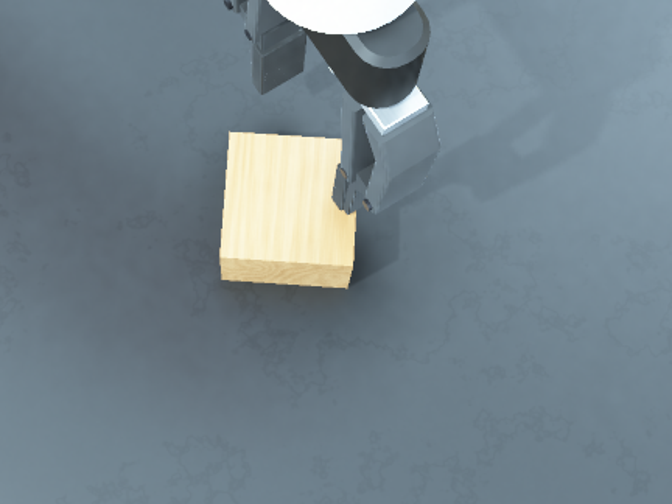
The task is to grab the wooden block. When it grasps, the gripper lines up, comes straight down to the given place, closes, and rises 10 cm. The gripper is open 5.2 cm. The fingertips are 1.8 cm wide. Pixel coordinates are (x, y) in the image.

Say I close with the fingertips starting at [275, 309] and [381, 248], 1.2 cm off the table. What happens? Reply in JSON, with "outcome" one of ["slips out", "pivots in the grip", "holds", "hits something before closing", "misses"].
{"outcome": "slips out"}
